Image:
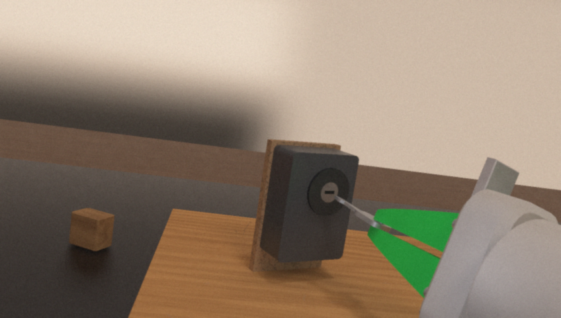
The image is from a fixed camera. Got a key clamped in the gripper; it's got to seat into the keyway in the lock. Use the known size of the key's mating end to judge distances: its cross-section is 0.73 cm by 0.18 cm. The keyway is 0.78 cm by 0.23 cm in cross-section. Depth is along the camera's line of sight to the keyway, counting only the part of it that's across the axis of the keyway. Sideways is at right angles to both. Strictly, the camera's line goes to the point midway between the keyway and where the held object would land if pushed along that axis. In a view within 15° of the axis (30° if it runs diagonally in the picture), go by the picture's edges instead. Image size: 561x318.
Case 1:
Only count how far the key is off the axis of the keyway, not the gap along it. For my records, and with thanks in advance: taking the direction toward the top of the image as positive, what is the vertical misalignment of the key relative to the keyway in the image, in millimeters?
-1.0 mm
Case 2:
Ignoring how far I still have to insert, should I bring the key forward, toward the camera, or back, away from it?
I should bring it back.
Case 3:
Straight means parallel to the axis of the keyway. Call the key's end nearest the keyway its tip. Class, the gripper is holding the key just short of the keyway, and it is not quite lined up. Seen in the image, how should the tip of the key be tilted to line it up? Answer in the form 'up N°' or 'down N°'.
down 6.4°
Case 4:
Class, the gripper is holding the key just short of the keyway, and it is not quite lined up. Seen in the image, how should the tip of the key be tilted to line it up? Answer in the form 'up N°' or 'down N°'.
down 6.4°
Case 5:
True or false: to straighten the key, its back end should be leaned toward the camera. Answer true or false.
true
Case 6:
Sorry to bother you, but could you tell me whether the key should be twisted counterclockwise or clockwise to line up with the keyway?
Counterclockwise
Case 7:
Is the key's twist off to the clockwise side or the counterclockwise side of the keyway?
clockwise
